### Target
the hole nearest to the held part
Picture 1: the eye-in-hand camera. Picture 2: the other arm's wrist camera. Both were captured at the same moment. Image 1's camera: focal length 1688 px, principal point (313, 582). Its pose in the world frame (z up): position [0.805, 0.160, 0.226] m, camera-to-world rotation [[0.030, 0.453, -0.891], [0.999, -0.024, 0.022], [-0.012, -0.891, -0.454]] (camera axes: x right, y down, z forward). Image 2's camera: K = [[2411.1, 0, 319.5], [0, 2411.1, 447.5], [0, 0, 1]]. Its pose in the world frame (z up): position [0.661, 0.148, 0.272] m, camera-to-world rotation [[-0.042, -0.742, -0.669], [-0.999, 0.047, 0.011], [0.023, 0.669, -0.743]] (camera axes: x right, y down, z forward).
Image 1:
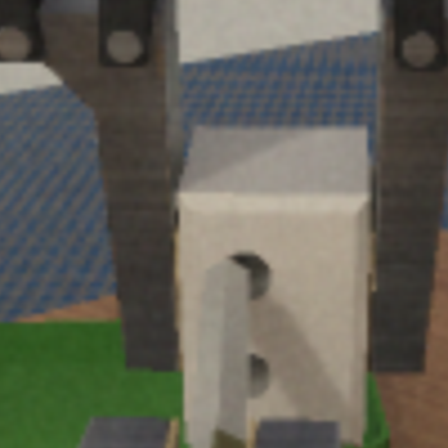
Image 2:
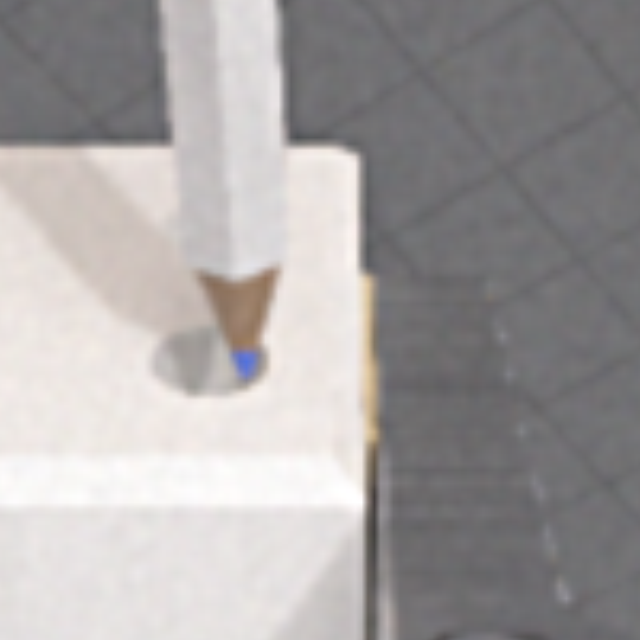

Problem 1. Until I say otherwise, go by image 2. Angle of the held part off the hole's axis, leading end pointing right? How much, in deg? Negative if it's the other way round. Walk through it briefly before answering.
Leading end at (246, 373)
20 mm back along its center line: (226, 95)
If it were straight, that would be at (239, 95)
The difference has a component of 13.5 px left
At about 17.34 px/mm, that's 13.5 / 17.34 = 0.8 mm
Its rear end leans asin(0.8 / 20) = 2° that way, so its leading end points right
So: 2
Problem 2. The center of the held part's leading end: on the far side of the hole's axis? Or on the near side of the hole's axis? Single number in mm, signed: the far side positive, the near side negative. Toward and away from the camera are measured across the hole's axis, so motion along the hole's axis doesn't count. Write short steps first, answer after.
Image 2: leading end at (246, 373), hole at (209, 361)
Image 1: leading end at (228, 259), hole at (245, 277)
Let g be the gap along the axis, d the offset away from image 2's camera, and s the offset to the right in image 2
s ≈ 2.3 mm
In image 2 it looks -0.9 mm out along the axis: 0.81 g + 0.59 d - 0.01 s = -0.9
In image 1 it looks -2.2 mm out along the axis: 0.35 g + 0.92 d + 0.17 s = -2.2
Solving: g = 1.3 mm, d = -3.3 mm
So: -3.3
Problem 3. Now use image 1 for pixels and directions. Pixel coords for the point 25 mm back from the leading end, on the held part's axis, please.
(224, 324)
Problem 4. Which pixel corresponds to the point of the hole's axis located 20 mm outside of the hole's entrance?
(238, 328)
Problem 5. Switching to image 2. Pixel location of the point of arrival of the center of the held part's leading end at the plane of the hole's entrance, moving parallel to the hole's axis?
(246, 392)
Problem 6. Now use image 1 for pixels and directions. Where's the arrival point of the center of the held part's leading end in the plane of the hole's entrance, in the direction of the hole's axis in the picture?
(228, 255)
